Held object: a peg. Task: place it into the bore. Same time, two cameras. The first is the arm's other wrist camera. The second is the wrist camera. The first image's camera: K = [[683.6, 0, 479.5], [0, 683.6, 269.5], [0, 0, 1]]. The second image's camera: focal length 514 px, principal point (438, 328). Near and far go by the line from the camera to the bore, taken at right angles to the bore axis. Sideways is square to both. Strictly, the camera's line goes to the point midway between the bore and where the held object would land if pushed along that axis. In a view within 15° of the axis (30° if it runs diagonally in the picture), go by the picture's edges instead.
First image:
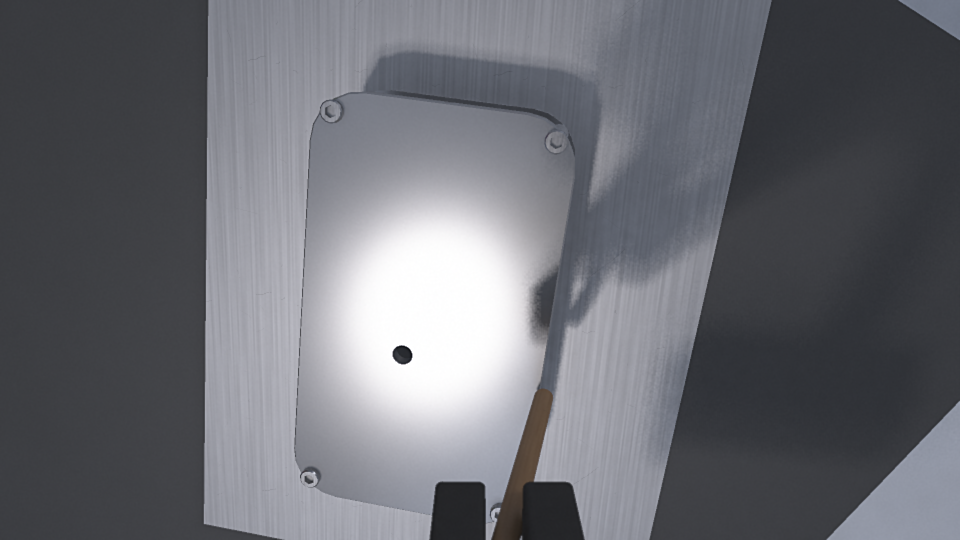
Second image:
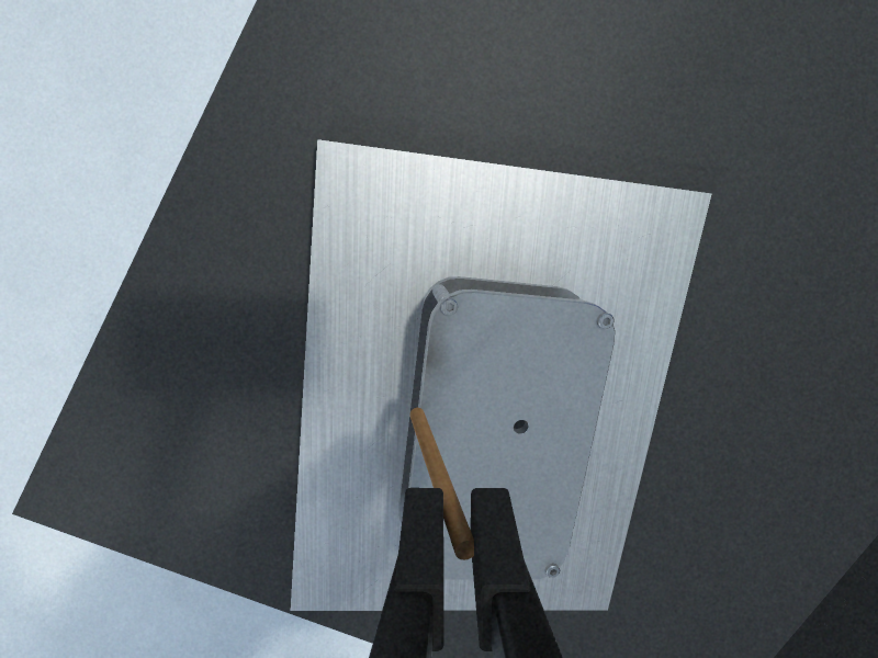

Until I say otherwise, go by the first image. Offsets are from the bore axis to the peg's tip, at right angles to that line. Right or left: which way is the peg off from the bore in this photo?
It's off to the right.
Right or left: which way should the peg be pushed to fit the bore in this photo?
It should be pushed to the left.
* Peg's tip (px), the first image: (543, 397)
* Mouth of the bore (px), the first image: (402, 354)
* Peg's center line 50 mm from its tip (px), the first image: (512, 513)
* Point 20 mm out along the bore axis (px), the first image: (381, 388)
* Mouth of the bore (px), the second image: (521, 427)
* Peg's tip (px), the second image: (417, 414)
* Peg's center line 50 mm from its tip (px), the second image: (449, 503)
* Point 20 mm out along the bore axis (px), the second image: (538, 455)
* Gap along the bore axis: 3 mm
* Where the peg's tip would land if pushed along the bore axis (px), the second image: (416, 410)
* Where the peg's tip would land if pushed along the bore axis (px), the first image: (544, 392)
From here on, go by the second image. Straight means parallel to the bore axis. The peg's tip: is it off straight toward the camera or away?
Toward, by 2.2°.
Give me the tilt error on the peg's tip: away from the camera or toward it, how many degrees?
Toward the camera, 2.2°
